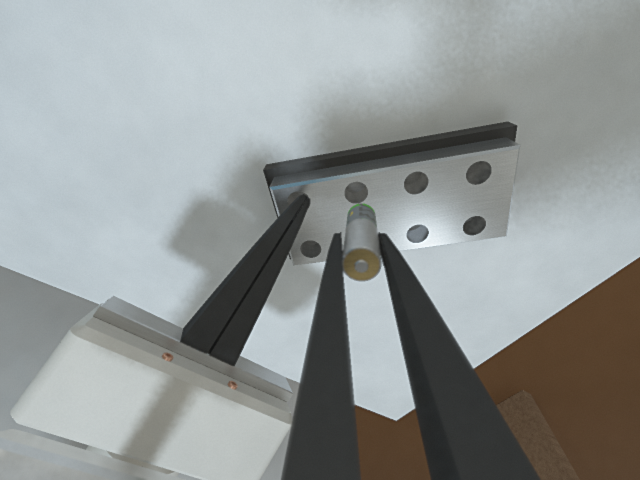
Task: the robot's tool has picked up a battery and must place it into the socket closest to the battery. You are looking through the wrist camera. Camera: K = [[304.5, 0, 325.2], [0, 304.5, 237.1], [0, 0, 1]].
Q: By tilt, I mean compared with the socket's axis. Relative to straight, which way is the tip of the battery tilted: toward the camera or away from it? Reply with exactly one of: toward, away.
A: away
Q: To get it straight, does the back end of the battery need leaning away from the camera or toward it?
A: Away from the camera
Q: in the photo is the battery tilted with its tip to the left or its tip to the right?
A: right
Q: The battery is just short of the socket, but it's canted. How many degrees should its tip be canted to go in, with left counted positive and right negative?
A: +3.4°
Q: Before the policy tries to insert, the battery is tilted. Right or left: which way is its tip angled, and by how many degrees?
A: Right, 3.4 degrees
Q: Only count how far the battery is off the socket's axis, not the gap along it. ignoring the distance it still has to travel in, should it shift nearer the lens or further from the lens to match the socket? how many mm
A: further from the lens, 5.9 mm
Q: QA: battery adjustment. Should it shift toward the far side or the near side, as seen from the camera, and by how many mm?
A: Far side, 5.9 mm
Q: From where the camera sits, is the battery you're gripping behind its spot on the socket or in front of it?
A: In front
